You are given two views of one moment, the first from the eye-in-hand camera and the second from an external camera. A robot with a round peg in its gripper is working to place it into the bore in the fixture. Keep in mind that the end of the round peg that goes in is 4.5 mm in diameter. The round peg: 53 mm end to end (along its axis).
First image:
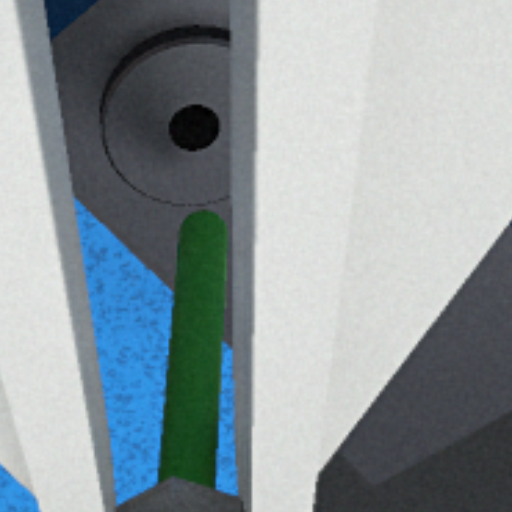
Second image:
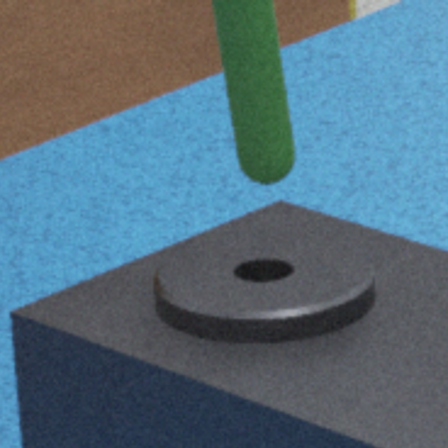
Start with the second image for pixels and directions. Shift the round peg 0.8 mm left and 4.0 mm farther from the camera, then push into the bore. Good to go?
No. Tilt the round peg's rear end 6 deg right, pivoting on its tip. Then make that move, and guide it straight in.
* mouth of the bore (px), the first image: (194, 128)
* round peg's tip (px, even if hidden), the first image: (204, 220)
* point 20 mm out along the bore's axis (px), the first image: (210, 257)
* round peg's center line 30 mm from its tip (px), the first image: (188, 454)
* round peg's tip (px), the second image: (270, 181)
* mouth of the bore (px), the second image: (263, 270)
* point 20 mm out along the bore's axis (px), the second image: (253, 21)
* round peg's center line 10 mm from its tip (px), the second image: (251, 56)
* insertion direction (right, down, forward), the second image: [0.05, 0.88, 0.47]
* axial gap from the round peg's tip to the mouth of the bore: 8.8 mm
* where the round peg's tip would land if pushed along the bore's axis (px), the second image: (275, 289)
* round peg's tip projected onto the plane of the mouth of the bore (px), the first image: (197, 166)
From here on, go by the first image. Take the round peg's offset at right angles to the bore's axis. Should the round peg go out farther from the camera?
No
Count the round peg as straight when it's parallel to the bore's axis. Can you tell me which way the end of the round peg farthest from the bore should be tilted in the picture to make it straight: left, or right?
Right
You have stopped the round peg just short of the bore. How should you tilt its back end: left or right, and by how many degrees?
Right, 6°
